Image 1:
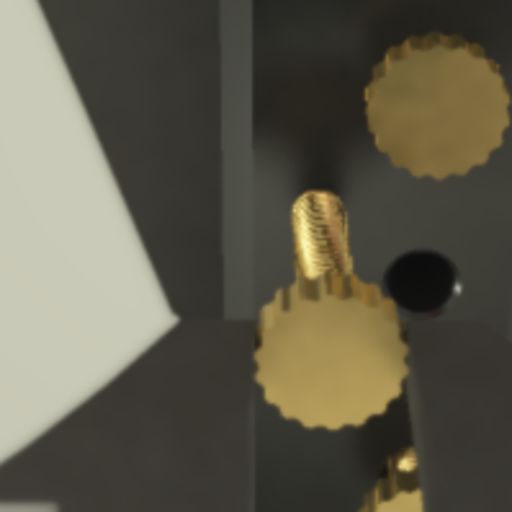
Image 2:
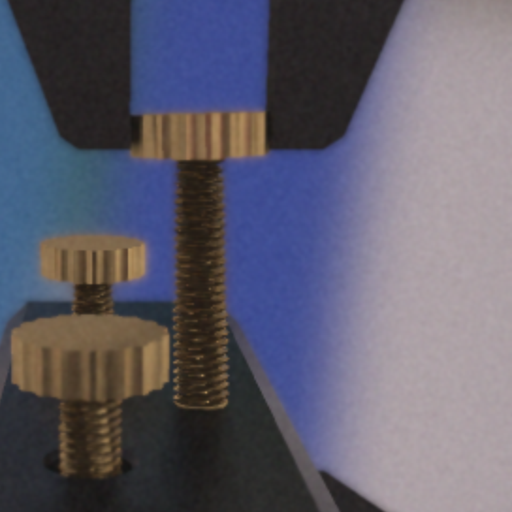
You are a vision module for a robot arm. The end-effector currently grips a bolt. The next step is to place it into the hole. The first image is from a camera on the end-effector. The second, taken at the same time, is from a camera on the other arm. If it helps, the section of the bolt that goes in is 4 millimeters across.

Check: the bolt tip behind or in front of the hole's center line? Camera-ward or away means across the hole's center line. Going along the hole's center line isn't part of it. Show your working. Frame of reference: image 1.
Image 1: tip at (318, 213), hole at (421, 285)
Image 2: tip at (201, 404), hole at (91, 383)
Let g be the gap along the axis, d the offset away from image 1's camera, and s the offset to the right in image 1
s ≈ -7.1 mm
In image 1 it looks -6.4 mm out along the axis: 0.46 g + 0.88 d + 0.06 s = -6.4
In image 2 it looks -1.5 mm out along the axis: 0.96 g + 0.28 d - 0.03 s = -1.5
Solving: g = 0.2 mm, d = -6.9 mm
Final answer: in front
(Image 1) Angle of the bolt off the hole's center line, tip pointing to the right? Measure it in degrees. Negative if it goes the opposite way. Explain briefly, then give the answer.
Tip at (318, 213)
20 mm back along its center line: (331, 357)
If it were straight, that would be at (323, 348)
The difference has a component of 6.4 px to the right
At about 16.04 px/mm, that's 6.4 / 16.04 = 0.4 mm
Its tail end leans asin(0.4 / 20) = 1° that way, so its tip points to the left
Final answer: -1
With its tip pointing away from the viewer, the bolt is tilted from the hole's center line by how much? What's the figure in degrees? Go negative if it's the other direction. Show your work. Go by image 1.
If it were straight, the bolt would be seen about 25° from end-on
It's seen about 27° from end-on
Its tail end leans 27 - 25 = 2° away from the viewer, so its tip points toward the viewer
Final answer: -2
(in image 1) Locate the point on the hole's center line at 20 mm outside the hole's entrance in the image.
(446, 431)
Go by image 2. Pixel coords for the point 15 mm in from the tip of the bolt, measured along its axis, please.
(199, 195)
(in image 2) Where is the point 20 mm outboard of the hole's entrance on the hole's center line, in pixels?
(91, 121)
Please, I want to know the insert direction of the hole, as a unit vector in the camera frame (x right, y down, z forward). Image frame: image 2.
[0.00, 0.98, 0.22]
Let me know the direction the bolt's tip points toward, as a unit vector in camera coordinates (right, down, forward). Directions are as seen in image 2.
[0.02, 0.98, 0.18]
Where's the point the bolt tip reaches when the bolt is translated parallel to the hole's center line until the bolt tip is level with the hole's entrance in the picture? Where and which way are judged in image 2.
(201, 407)
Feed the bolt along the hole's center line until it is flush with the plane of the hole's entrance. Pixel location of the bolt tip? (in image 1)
(318, 211)
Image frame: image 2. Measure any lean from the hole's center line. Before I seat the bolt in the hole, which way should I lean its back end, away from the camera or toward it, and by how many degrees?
Toward the camera, by 2 degrees.
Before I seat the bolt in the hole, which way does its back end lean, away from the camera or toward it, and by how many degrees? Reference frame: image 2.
Away from the camera, by 2 degrees.
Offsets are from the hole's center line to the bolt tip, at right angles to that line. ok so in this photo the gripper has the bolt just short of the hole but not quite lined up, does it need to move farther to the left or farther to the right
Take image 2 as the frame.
farther to the left
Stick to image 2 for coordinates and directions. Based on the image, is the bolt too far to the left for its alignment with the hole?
No
